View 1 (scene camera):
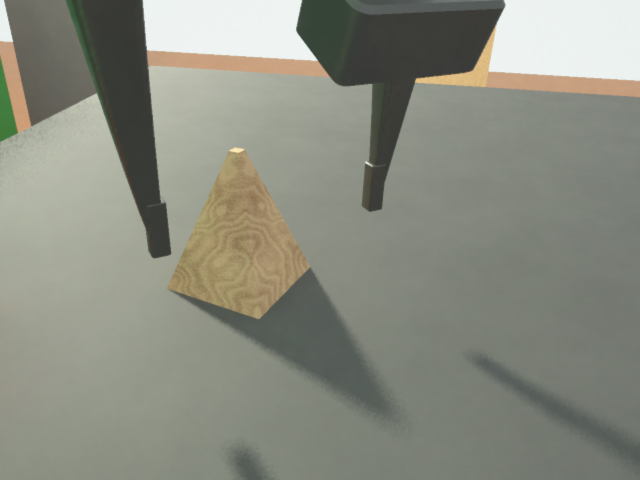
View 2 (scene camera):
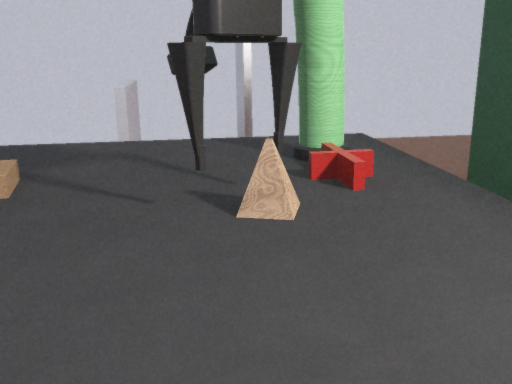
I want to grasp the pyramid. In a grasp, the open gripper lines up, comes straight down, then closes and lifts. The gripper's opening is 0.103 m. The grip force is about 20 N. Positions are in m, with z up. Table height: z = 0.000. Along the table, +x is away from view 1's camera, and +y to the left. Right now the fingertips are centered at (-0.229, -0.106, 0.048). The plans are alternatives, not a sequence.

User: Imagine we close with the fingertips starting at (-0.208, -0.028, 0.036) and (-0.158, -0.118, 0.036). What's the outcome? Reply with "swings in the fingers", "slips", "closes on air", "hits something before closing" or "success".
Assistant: slips

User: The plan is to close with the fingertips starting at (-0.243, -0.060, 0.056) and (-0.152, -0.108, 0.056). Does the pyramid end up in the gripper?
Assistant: Yes

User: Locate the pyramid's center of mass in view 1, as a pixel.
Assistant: (240, 245)

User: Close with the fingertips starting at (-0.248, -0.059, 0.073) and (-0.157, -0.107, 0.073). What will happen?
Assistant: It's held firmly, and lifts cleanly.

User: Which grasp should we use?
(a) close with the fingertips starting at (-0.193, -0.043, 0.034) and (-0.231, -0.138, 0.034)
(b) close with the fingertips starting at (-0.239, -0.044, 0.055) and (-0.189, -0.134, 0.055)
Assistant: (a)

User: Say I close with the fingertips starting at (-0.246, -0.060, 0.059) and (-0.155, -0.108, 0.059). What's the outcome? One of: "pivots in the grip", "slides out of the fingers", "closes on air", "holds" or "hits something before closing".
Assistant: holds

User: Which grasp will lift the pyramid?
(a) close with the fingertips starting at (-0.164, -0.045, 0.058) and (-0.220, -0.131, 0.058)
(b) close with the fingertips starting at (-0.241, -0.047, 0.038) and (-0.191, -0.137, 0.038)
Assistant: (a)

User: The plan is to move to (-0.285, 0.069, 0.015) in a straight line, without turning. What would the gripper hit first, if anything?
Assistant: The pyramid

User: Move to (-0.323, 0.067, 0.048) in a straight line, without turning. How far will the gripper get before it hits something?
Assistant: All the way
